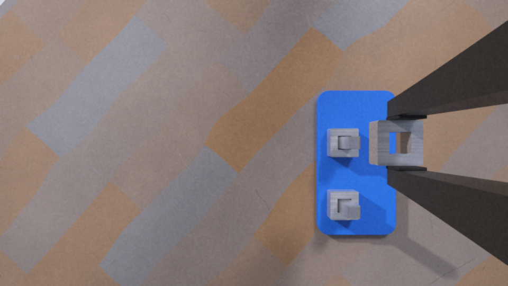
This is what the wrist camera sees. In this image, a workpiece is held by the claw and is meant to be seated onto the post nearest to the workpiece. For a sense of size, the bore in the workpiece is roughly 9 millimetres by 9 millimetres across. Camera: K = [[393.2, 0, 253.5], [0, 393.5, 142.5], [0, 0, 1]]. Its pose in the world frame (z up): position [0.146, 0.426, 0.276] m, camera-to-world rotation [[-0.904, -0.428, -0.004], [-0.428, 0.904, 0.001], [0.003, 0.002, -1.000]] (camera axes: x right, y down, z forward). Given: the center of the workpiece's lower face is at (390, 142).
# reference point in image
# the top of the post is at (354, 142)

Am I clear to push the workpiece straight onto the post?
Yes. It's lined up and straight, so push it straight on.
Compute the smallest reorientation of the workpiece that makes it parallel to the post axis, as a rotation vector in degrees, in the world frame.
[0, 0, 0]
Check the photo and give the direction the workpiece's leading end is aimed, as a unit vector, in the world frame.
[0.00, 0.00, -1.00]
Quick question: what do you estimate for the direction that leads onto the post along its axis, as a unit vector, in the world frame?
[0.00, 0.00, -1.00]
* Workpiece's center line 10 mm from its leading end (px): (398, 142)
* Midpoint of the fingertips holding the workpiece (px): (399, 142)
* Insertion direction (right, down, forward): [0.00, 0.00, 1.00]
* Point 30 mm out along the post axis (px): (369, 142)
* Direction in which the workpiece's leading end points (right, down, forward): [0.00, 0.00, 1.00]
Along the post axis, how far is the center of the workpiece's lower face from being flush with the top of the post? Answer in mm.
Unclear from nearly end-on: roughly 47 to 72 mm. A side view would settle it.
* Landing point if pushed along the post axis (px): (354, 142)
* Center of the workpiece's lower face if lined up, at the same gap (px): (389, 143)
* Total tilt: 0°
